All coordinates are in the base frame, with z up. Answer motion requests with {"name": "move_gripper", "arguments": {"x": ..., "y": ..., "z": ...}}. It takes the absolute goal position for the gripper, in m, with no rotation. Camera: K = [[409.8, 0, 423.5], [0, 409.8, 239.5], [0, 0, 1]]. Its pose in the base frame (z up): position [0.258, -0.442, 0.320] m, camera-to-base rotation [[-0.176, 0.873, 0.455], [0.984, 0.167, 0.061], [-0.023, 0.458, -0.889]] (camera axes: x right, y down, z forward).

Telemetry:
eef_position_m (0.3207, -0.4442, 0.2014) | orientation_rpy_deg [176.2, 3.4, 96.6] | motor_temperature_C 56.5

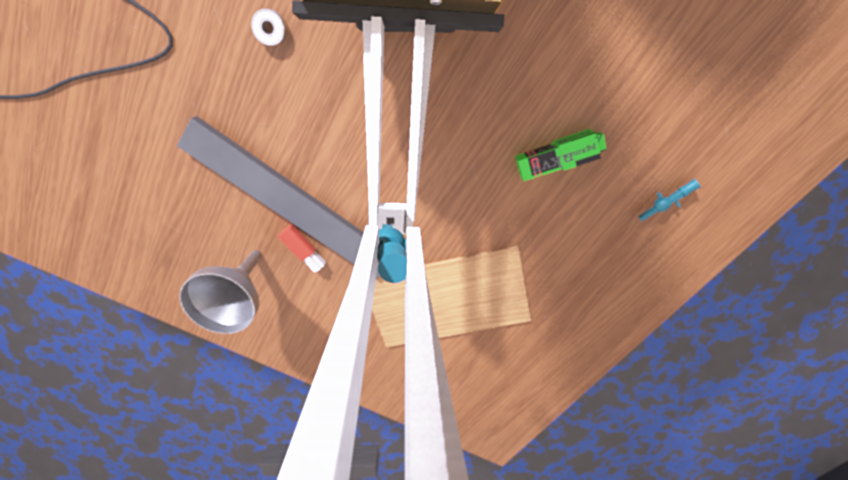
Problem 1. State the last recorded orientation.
[176.2, 3.4, 96.6]
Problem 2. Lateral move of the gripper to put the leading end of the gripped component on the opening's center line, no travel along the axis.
{"name": "move_gripper", "arguments": {"x": 0.3228, "y": -0.4455, "z": 0.2021}}
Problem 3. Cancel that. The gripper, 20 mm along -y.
{"name": "move_gripper", "arguments": {"x": 0.3207, "y": -0.4642, "z": 0.2014}}
